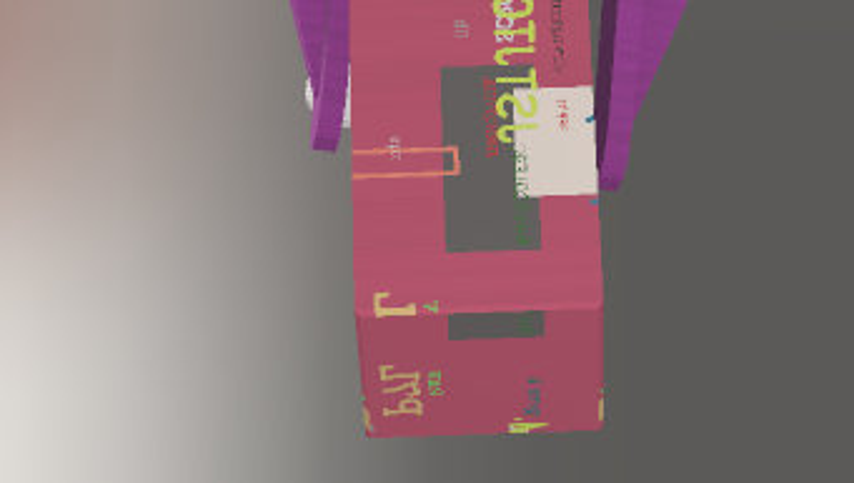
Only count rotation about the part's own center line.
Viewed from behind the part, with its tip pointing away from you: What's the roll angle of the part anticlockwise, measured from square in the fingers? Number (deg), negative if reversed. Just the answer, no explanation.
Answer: -11
